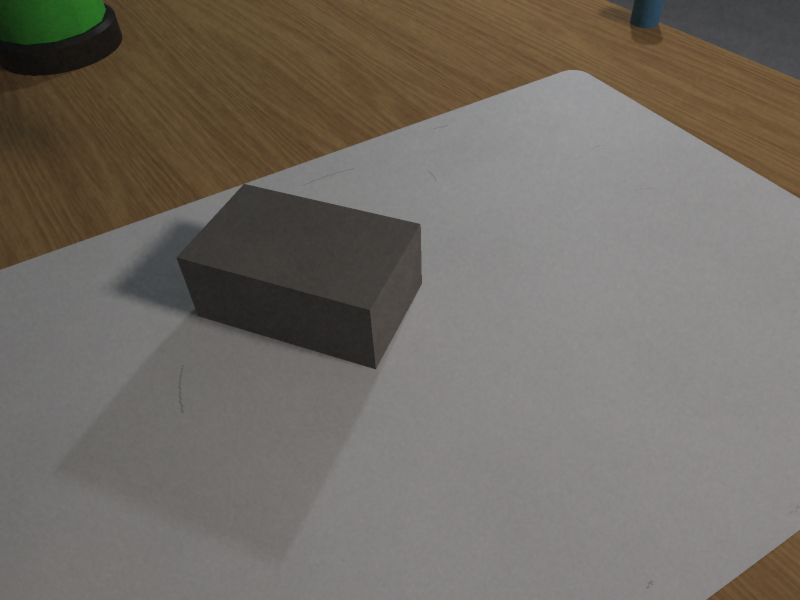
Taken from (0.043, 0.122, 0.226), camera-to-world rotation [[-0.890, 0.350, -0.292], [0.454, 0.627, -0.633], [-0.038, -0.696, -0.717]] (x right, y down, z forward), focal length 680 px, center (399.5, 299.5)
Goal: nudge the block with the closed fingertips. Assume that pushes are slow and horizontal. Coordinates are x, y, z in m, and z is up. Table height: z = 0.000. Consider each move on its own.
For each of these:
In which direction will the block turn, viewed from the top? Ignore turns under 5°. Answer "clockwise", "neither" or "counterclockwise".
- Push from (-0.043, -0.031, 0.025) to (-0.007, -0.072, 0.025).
clockwise
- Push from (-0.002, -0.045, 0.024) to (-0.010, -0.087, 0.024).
counterclockwise
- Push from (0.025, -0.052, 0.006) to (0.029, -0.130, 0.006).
clockwise
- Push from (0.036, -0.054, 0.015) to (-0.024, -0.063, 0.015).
counterclockwise
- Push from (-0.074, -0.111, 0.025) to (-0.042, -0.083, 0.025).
clockwise
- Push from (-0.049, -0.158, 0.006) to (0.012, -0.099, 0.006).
counterclockwise
